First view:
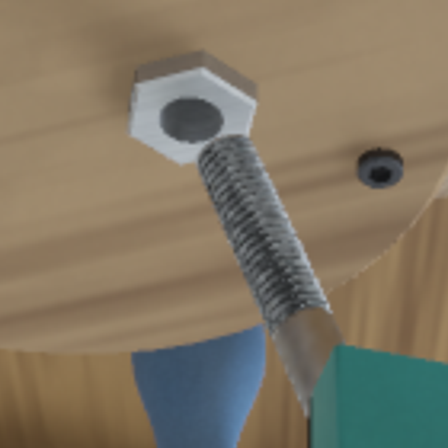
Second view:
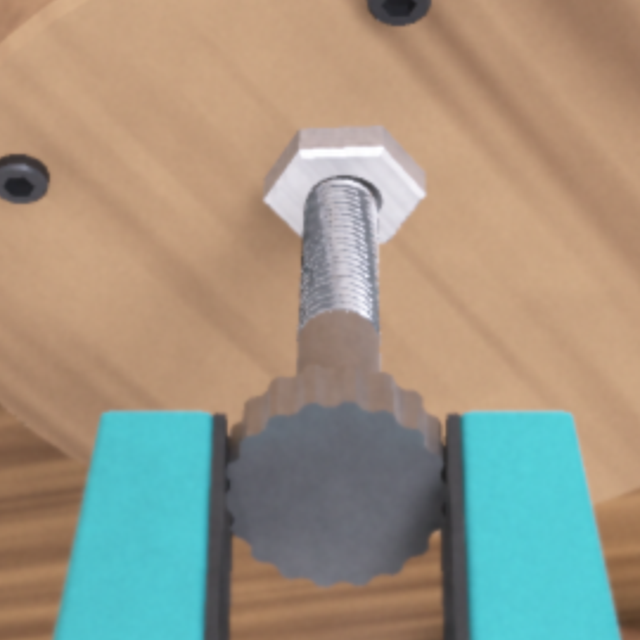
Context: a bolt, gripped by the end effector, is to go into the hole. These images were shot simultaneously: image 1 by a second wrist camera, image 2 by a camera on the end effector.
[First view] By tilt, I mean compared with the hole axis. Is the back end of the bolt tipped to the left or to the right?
right
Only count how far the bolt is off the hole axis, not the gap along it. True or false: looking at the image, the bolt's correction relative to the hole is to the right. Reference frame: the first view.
False
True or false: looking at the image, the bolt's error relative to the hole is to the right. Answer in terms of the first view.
True
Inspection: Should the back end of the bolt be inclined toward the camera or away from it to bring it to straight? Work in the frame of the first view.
The back end should be inclined 4° toward the camera.
